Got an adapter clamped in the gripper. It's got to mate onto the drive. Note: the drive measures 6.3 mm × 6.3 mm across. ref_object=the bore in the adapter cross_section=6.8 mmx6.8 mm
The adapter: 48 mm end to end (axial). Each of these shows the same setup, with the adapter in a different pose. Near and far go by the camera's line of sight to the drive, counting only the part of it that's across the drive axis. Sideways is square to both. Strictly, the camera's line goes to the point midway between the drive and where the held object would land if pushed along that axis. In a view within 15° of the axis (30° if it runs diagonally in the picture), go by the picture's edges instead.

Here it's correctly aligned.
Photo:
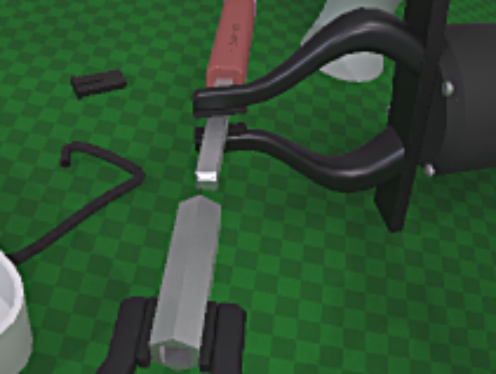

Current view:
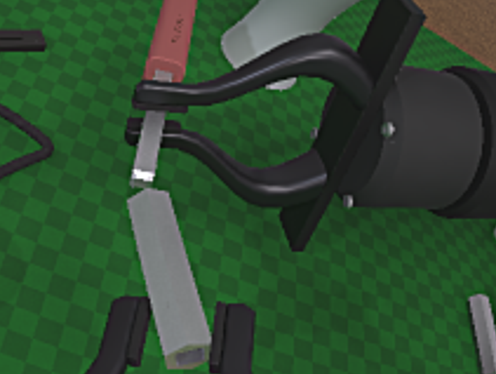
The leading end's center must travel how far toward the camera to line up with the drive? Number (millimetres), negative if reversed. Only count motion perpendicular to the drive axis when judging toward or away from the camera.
0.2
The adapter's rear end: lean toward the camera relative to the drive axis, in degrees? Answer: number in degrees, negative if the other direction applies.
-2
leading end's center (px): (148, 203)
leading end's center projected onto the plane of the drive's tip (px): (151, 185)
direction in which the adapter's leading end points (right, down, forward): [-0.30, -0.69, 0.66]

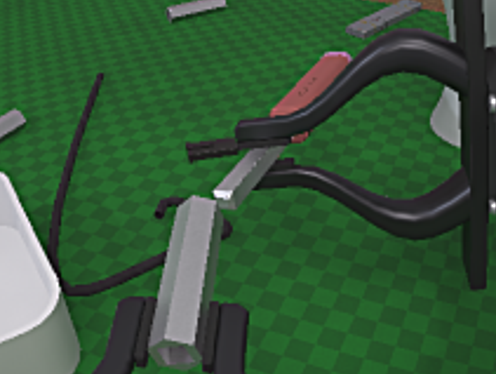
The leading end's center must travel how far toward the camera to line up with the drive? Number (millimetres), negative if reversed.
-0.2
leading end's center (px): (200, 211)
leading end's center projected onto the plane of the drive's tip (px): (214, 195)
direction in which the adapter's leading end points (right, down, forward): [0.05, -0.61, 0.79]

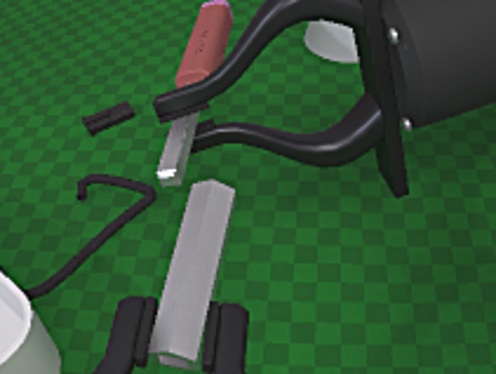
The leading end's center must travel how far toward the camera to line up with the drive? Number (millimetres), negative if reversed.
-15.1
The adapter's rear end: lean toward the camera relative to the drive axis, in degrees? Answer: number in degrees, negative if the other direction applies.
-17
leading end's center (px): (214, 192)
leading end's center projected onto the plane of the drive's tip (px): (222, 153)
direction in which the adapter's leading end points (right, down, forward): [0.16, -0.78, 0.60]

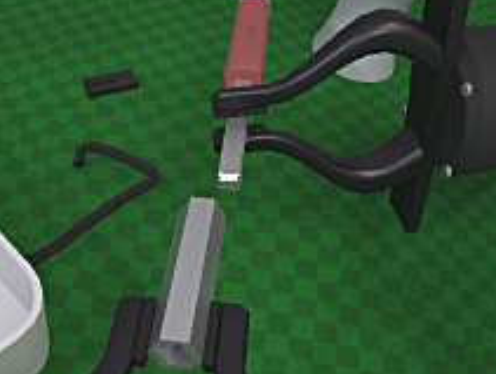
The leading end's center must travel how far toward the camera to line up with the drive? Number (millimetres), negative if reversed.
1.3
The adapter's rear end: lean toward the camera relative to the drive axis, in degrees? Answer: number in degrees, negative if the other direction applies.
0
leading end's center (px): (202, 212)
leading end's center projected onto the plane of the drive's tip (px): (207, 185)
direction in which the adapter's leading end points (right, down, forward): [0.07, -0.61, 0.79]
